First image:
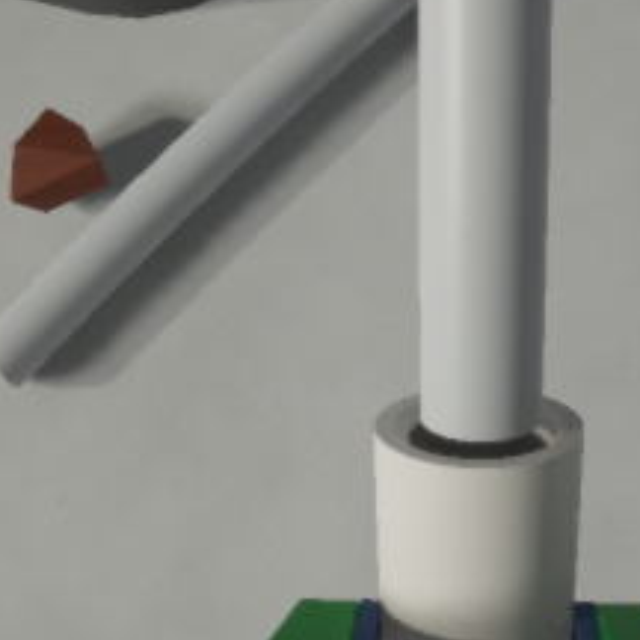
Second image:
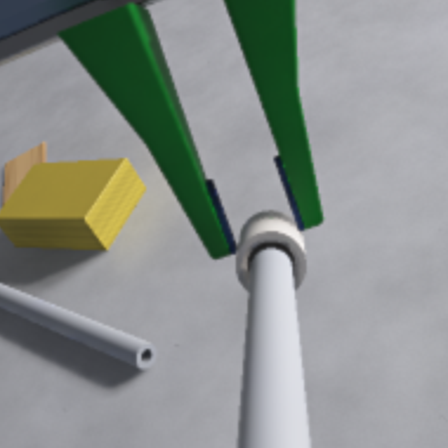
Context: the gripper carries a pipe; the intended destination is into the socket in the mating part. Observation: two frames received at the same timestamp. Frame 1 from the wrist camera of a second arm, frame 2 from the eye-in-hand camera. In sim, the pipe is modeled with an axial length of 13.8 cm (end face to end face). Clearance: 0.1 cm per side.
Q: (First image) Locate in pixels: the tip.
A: (481, 417)
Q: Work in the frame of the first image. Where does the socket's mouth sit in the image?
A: (479, 423)
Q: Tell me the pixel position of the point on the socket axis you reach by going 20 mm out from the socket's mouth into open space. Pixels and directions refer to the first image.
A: (481, 205)
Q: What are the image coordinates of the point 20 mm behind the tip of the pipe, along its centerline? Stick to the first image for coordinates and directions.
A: (483, 199)
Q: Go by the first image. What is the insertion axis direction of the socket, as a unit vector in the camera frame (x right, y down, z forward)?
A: [-0.01, 0.96, 0.27]
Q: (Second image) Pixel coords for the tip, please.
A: (271, 268)
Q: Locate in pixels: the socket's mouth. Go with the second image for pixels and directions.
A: (271, 266)
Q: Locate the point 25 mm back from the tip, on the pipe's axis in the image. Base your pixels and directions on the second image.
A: (271, 297)
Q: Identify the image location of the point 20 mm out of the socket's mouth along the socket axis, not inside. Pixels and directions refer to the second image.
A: (271, 287)
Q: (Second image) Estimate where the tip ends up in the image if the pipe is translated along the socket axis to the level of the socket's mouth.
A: (271, 268)
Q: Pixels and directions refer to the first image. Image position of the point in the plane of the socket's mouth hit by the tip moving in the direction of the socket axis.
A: (481, 421)
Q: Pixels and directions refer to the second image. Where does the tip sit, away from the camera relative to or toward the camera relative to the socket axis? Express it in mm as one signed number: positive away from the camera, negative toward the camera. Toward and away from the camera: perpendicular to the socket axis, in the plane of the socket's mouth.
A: 0.7
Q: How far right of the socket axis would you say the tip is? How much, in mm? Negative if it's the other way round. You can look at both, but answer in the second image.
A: 0.0
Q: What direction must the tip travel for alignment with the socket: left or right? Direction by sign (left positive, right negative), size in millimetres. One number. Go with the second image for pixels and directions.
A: 0.0
